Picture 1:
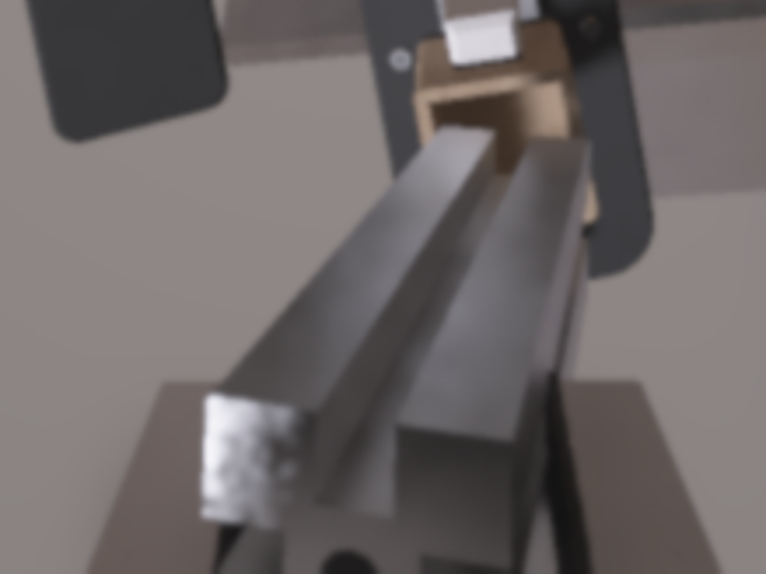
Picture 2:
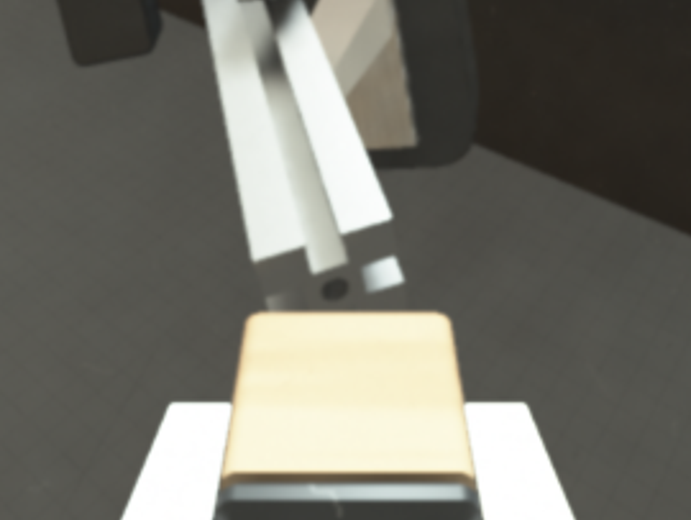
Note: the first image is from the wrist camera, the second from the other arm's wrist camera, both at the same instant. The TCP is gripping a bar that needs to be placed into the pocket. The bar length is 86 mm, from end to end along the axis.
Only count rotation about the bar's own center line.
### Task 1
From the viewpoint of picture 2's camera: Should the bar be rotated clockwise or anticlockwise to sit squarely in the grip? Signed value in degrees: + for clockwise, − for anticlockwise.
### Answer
+2.5

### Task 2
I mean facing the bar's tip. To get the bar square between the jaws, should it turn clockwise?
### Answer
Yes

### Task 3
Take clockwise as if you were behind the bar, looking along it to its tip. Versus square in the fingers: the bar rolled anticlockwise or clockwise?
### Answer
Clockwise

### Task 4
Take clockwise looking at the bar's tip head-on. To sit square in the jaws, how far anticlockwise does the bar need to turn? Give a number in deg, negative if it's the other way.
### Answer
-2.5
